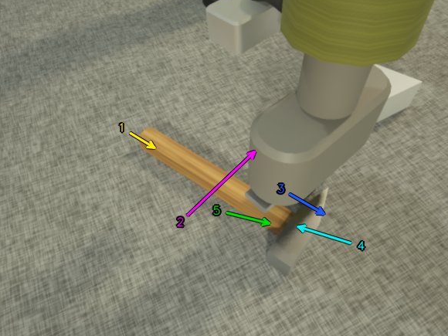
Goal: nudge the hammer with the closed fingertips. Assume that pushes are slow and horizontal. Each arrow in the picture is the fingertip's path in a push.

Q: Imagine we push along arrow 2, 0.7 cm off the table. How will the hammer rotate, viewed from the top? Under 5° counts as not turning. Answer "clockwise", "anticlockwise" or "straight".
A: clockwise
